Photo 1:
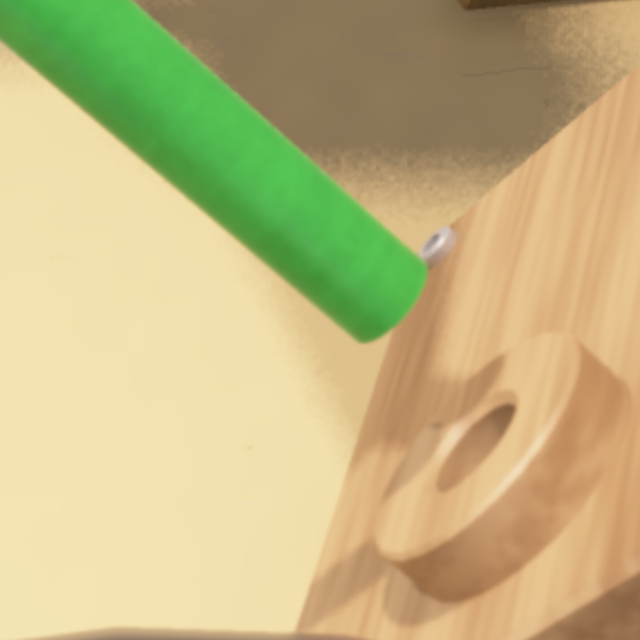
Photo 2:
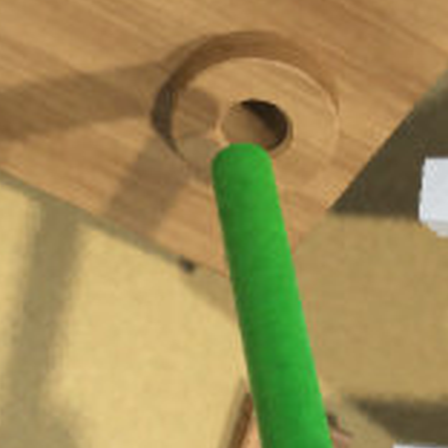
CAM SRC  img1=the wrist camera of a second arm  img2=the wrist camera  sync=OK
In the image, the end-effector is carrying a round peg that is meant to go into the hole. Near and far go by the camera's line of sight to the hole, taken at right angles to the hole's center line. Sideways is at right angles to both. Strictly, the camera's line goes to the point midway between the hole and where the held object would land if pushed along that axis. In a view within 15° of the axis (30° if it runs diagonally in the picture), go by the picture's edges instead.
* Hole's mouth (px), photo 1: (469, 442)
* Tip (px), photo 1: (388, 300)
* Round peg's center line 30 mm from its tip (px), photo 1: (70, 24)
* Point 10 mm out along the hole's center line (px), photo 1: (370, 356)
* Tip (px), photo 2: (240, 168)
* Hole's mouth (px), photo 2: (254, 131)
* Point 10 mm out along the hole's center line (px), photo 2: (252, 185)
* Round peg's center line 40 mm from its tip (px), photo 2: (291, 420)
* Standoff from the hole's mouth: 11.3 mm
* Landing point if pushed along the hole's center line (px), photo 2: (244, 105)
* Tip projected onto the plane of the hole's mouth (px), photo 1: (500, 399)
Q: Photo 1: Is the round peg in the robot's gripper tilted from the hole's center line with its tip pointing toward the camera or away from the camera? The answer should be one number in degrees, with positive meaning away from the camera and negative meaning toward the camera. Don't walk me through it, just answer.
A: 9
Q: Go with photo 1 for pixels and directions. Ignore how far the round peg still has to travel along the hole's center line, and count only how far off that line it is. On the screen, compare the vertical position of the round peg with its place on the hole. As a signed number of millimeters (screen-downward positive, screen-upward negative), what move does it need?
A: +3.8 mm
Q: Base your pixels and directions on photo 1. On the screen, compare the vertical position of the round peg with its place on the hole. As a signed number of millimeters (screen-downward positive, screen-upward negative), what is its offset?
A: -3.8 mm
